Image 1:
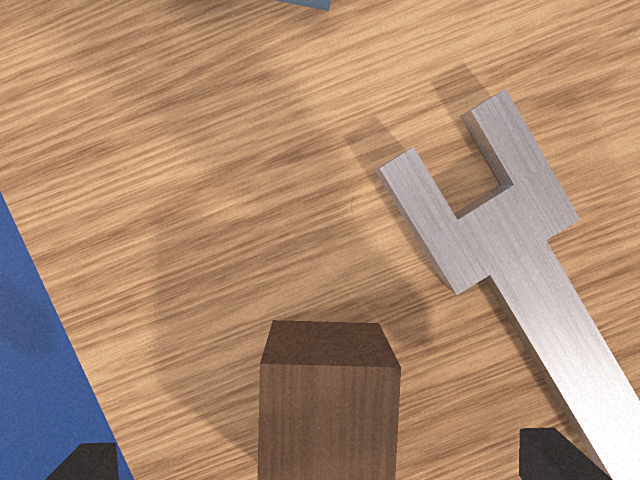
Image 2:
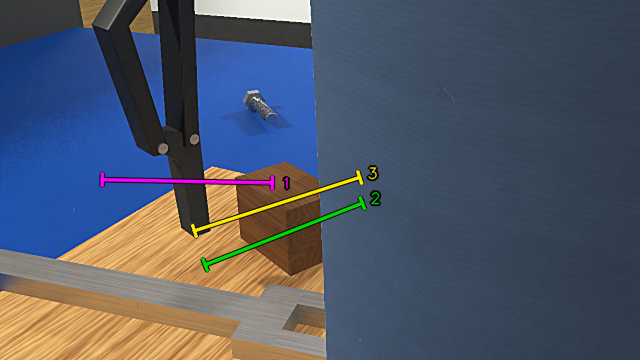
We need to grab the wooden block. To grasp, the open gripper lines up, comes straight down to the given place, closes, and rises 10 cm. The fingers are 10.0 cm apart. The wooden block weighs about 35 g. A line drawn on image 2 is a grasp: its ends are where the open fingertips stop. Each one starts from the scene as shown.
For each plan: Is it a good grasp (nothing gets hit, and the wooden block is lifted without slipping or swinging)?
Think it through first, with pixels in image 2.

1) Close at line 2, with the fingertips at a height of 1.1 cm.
Open fingertips: (205, 264) and (362, 203)
Way in: clear.
The fingers overlap it by 2.6 cm from their tips.
Width at the pads: 3.2 cm
Once gripped, the pads press on it head-on.
Weight: about 35 g
Center of mass: (288, 215), 0.4 cm horizontally from the middle of where it's gripped
The pads can hold that.
Answer: Yes

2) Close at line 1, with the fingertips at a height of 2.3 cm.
Open fingertips: (102, 179) and (272, 182)
Way in: a finger hits the wooden block at (285, 165).
Answer: No
